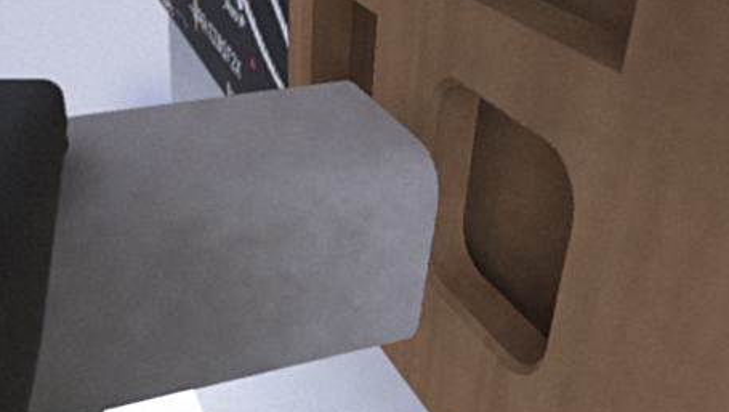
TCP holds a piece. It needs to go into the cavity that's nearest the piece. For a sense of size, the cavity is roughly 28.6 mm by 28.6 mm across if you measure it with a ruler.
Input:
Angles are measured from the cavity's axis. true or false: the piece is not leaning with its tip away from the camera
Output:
false
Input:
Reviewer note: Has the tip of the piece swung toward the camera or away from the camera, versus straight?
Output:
The tip has swung 2° away from the camera.
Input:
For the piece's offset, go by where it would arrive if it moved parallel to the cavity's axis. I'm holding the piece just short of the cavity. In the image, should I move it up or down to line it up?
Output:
down
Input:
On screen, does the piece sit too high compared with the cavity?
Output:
Yes
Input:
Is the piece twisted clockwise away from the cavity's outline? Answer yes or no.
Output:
Yes
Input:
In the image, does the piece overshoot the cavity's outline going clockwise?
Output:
Yes.
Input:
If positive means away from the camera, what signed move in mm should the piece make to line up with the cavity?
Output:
-6.3 mm
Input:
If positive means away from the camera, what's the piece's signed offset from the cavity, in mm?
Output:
+6.3 mm
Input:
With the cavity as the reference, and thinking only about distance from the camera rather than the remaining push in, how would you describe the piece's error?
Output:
Further from the camera than the target
